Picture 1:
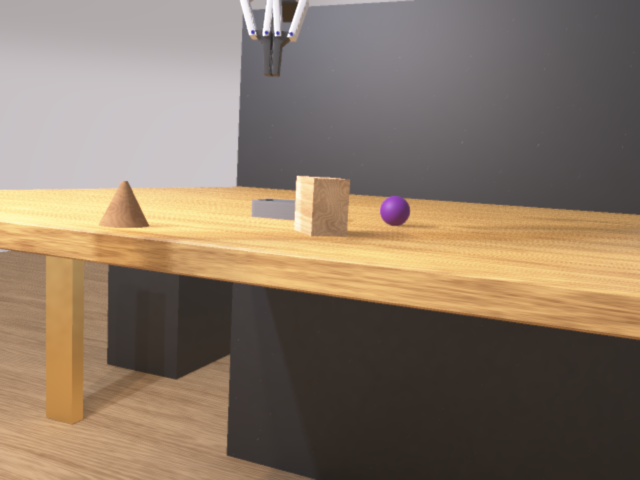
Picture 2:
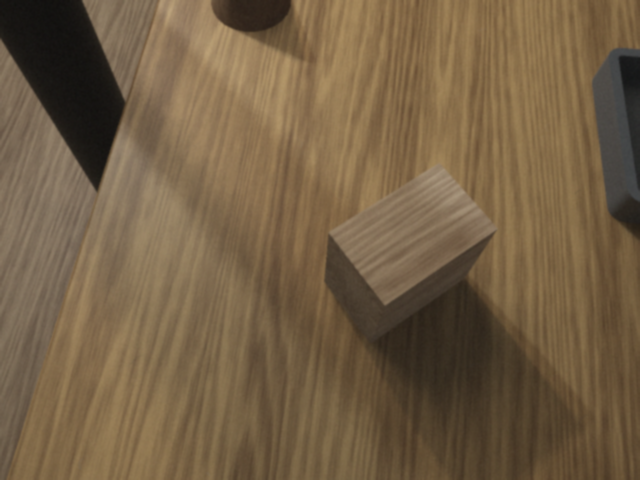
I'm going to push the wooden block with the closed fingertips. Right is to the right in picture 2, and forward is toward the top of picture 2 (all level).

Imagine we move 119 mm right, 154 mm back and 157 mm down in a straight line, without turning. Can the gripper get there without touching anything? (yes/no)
no
